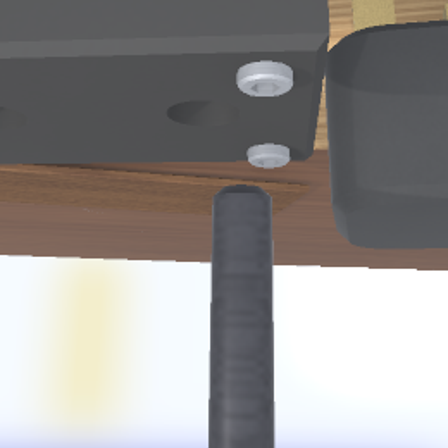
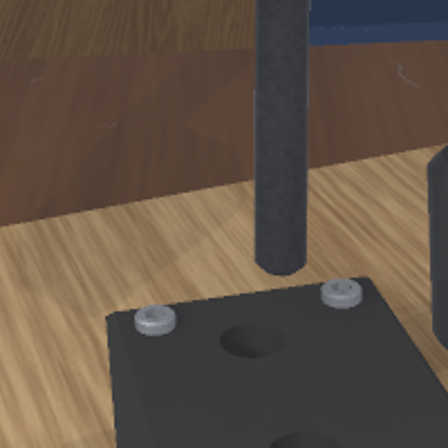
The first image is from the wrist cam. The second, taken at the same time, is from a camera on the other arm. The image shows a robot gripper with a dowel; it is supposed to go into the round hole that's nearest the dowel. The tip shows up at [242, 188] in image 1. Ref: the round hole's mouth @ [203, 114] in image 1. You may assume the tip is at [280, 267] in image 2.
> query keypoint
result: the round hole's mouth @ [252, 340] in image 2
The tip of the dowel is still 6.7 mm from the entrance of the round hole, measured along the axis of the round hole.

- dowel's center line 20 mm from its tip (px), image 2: [281, 110]
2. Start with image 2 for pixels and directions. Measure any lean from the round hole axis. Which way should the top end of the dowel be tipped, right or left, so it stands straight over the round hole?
It should be tipped left.
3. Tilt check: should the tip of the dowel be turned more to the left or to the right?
right
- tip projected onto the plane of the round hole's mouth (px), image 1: [241, 128]
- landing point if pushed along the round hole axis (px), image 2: [283, 318]
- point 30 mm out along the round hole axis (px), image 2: [237, 100]
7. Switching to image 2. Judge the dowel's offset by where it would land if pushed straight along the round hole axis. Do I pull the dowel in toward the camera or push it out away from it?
Pull it in toward the camera, 5 mm.
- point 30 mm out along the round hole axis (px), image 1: [198, 437]
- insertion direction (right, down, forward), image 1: [0.01, -0.92, 0.40]
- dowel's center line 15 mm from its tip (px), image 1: [241, 340]
